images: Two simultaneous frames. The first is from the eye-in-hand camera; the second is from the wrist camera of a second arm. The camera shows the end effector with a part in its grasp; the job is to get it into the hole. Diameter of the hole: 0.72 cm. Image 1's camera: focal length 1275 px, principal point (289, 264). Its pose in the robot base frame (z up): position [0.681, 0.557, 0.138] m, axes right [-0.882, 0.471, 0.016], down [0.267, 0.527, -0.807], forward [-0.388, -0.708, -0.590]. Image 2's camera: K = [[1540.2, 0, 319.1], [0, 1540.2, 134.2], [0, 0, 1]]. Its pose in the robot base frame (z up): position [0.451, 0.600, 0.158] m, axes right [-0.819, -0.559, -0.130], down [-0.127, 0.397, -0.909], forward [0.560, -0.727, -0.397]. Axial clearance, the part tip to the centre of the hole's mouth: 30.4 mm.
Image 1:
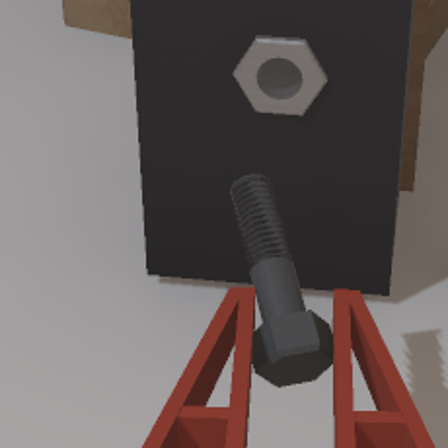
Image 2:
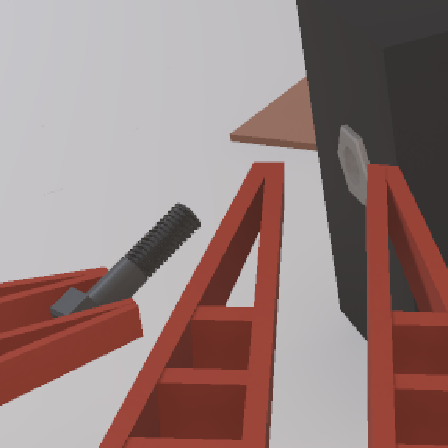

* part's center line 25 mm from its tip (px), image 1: (291, 343)
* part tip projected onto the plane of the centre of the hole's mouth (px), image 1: (279, 81)
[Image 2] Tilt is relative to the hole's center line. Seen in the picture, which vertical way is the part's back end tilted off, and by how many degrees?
Down, 28.2°
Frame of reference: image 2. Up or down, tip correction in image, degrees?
Down 28.2°
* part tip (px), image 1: (250, 186)
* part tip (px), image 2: (188, 214)
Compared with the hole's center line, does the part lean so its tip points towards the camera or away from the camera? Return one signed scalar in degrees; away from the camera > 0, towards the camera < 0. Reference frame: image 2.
9.5
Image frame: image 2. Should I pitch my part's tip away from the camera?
No.
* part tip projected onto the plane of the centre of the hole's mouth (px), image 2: (352, 169)
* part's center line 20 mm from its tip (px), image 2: (107, 296)
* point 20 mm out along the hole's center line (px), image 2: (245, 196)
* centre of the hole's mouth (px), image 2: (351, 166)
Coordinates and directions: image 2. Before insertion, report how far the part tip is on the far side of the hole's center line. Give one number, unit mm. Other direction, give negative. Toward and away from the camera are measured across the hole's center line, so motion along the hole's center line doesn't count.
0.3
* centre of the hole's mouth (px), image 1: (279, 78)
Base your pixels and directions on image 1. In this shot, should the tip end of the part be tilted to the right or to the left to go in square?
It should be tilted to the right.
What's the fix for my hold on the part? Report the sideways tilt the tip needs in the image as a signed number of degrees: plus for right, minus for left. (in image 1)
24.3°
